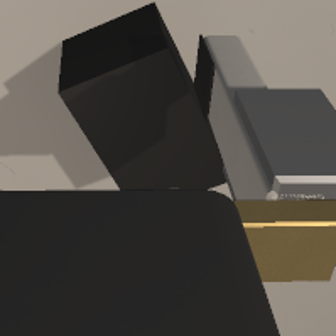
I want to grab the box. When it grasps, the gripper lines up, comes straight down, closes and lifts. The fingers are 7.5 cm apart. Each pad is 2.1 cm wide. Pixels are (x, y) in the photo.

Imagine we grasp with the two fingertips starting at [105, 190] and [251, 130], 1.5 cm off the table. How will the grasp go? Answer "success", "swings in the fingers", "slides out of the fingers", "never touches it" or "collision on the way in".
success
